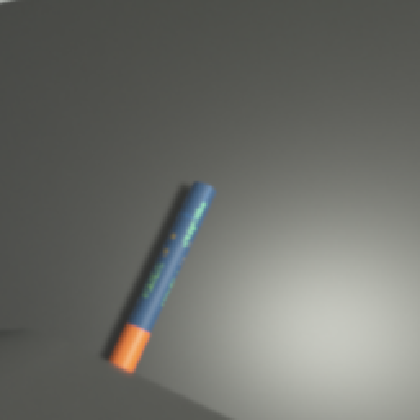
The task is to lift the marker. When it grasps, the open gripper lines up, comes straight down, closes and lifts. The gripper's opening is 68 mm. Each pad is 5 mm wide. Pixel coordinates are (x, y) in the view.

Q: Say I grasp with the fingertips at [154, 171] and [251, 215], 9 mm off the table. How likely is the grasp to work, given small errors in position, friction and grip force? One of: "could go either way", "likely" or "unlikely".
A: could go either way
